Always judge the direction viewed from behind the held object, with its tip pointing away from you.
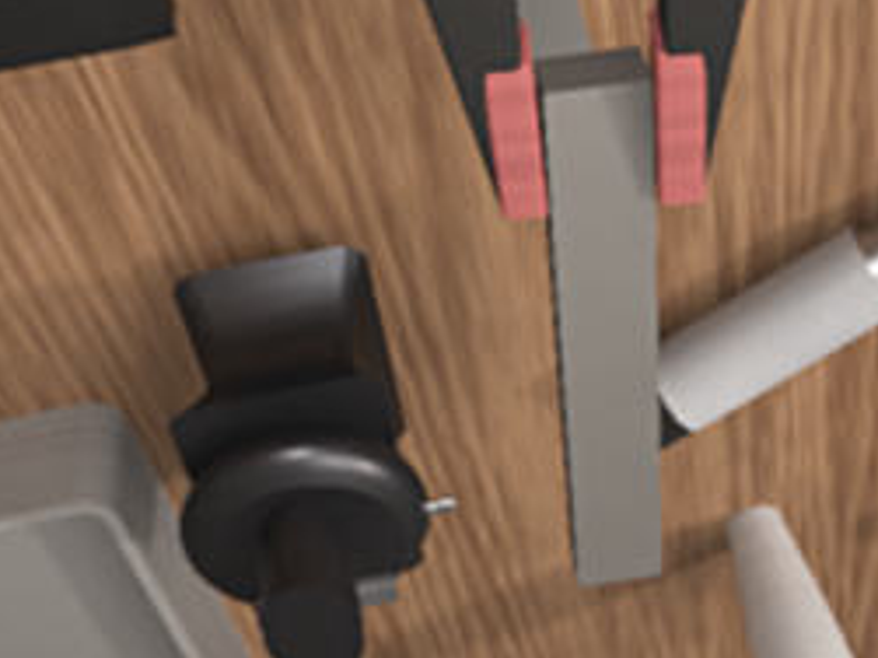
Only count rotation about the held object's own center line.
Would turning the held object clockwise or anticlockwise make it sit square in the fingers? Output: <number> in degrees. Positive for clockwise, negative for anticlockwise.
6
